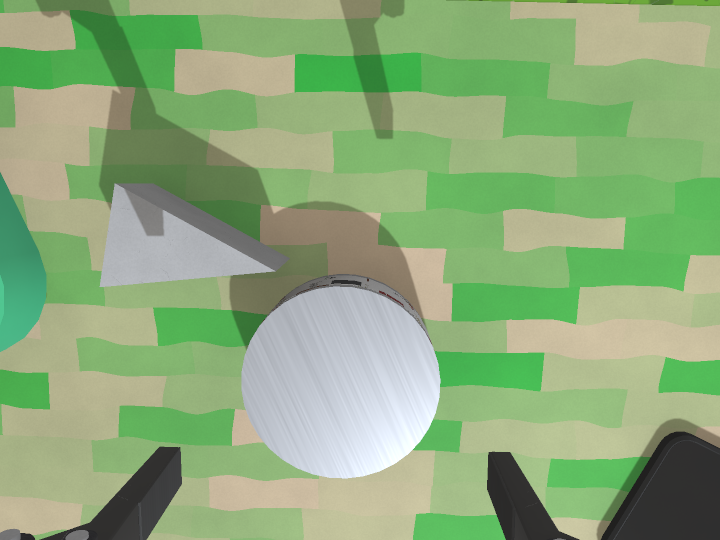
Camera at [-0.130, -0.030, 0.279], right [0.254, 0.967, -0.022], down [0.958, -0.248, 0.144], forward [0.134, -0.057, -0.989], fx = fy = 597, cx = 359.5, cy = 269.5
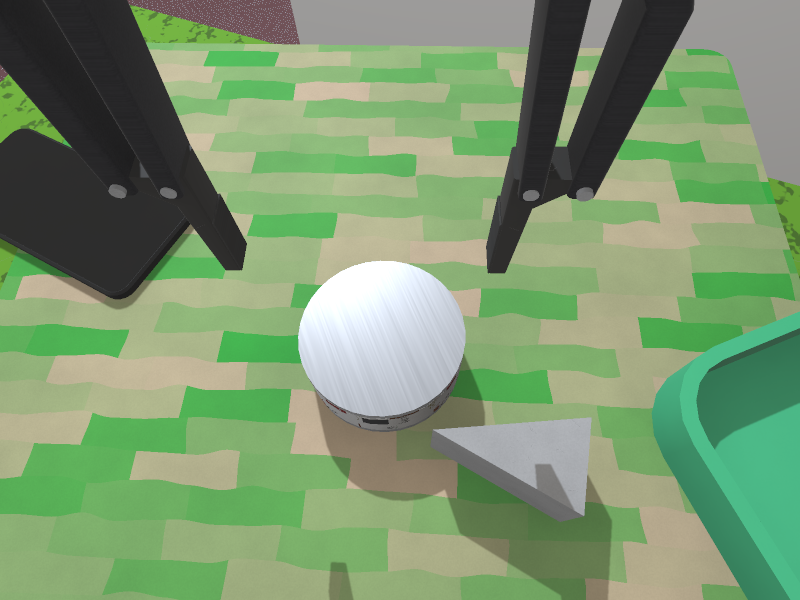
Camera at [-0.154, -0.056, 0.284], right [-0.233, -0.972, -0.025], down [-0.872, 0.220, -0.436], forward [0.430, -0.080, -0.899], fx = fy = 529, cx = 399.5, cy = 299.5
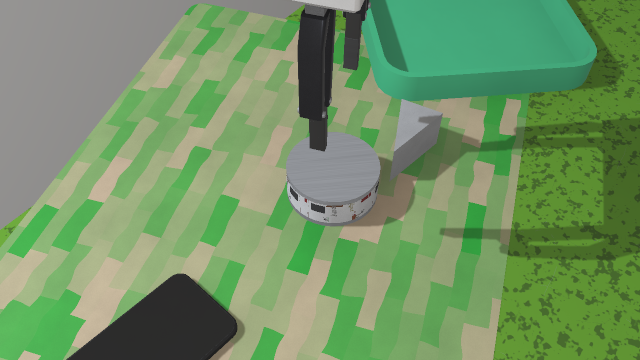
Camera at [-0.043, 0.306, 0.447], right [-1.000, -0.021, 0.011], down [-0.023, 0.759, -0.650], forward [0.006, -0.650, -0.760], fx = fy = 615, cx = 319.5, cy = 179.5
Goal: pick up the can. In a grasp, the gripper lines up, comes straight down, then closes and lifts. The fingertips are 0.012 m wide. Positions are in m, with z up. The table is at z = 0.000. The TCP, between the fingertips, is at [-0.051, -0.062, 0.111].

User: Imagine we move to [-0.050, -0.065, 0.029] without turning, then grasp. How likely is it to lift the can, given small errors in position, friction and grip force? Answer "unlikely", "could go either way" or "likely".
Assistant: likely

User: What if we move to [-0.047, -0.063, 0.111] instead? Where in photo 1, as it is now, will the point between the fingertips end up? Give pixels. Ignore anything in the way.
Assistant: [335, 479]

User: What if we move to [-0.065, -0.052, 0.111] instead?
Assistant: [355, 417]
